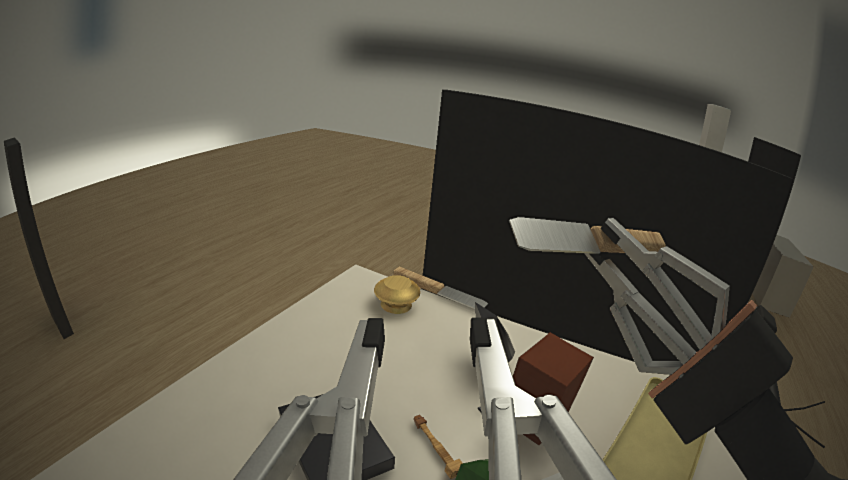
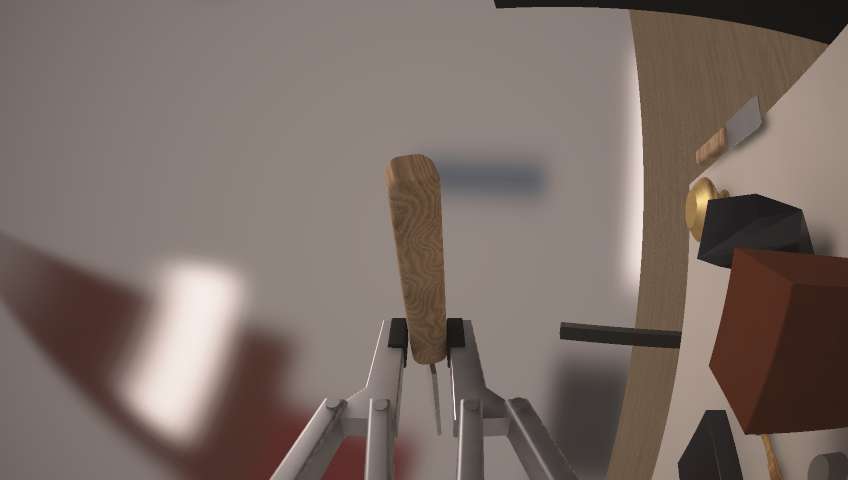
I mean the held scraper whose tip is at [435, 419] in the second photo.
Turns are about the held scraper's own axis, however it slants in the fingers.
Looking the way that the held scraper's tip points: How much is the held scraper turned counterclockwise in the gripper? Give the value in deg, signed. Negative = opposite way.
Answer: +11

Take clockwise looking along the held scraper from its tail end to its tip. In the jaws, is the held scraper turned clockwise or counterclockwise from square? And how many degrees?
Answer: counterclockwise, 11°

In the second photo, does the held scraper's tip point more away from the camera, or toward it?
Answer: away

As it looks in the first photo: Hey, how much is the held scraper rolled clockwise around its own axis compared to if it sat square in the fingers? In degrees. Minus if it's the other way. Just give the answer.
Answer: +11

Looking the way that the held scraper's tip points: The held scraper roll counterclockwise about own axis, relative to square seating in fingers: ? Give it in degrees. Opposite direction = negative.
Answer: +11
